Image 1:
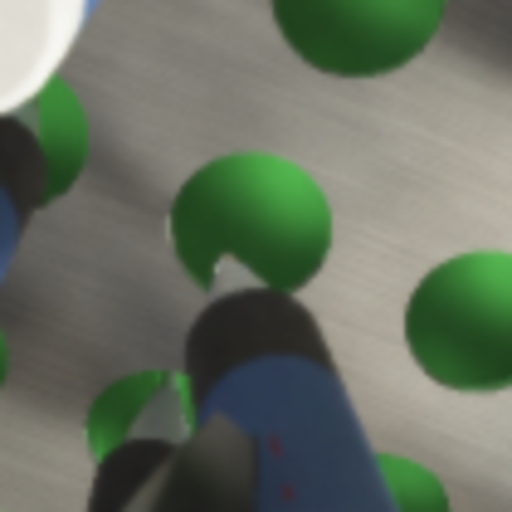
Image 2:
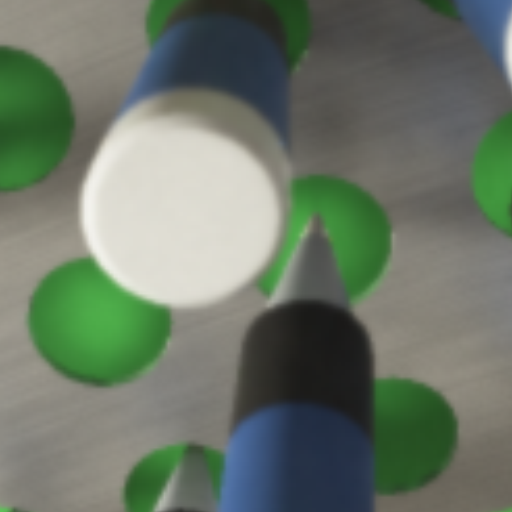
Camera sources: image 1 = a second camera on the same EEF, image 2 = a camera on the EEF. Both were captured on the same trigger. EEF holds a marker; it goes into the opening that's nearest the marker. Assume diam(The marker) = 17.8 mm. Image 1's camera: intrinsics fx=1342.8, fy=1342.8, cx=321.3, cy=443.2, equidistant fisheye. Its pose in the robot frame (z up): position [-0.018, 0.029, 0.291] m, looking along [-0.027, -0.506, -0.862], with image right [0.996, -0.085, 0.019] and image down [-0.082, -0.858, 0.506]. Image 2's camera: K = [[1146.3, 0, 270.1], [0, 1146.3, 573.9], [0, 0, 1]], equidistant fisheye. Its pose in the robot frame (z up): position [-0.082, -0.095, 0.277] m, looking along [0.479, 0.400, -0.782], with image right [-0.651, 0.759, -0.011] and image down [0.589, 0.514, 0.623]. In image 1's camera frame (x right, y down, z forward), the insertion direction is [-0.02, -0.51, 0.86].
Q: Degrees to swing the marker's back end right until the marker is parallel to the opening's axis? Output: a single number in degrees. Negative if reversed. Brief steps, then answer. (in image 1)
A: Leading end at (226, 259)
50 mm back along its center line: (266, 393)
If it were straight, that would be at (207, 421)
The difference has a component of 55.5 px right
At about 8.47 px/mm, that's 55.5 / 8.47 = 6.6 mm
Its back end leans asin(6.6 / 50) = 8° that way, so its leading end points left
Final answer: -8
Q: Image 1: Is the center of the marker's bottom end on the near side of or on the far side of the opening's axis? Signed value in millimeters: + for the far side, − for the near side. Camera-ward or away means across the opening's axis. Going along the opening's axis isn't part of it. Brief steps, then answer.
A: Image 1: leading end at (226, 259), opening at (250, 230)
Image 2: leading end at (316, 217), opening at (317, 246)
Let g be the gap along the axis, d the offset away from image 1's camera, and s the offset to the right in image 1
s ≈ -3.2 mm
In image 1 it looks 4.7 mm out along the axis: 0.36 g + 0.93 d + 0.02 s = 4.7
In image 2 it looks -4.7 mm out along the axis: 0.38 g - 0.78 d + 0.51 s = -4.7
Solving: g = 1.4 mm, d = 4.6 mm
Final answer: 4.6
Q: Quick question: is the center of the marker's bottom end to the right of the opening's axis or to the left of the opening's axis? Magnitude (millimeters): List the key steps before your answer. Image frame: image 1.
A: Leading end at (226, 259), opening at (250, 230)
Gap along the axis ≈ 1.3 mm
Pushed straight in, it lands at (226, 256)
Its miss has a component of 20.8 px left
Scale that way ≈ 6.59 px/mm
Offset = 20.8 / 6.59 = 3.2 mm
Final answer: 3.2 mm left
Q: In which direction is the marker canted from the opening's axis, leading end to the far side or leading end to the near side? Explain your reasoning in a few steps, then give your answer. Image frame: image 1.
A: If it were straight, the marker would be seen about 23° from end-on
It's seen about 19° from end-on
Its back end leans 23 - 19 = 4° to the near side, so its leading end points to the far side
Final answer: far side
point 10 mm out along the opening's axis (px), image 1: (248, 255)
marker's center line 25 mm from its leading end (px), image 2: (310, 302)
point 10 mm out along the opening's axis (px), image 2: (319, 270)
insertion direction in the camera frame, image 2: [0.01, -0.62, 0.78]
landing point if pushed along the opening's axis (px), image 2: (316, 215)
